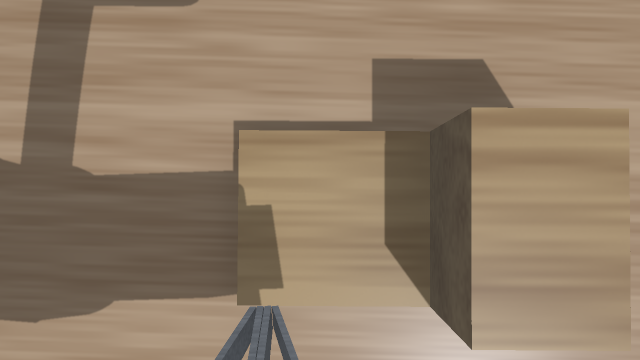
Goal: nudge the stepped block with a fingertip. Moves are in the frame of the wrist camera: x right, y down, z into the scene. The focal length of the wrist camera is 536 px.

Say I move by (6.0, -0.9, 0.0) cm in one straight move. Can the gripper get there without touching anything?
No

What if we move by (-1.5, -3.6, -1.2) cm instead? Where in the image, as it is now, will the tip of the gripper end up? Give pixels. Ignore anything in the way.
(188, 163)

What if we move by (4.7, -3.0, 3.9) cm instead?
(428, 187)

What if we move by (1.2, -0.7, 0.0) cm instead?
(315, 288)
